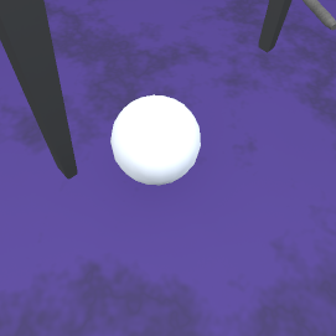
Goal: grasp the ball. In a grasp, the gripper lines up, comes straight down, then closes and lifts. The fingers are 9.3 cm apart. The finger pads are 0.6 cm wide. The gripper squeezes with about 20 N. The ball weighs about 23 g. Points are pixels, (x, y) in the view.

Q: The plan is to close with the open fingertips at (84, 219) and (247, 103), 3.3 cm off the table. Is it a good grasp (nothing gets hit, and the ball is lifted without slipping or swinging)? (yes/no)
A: no
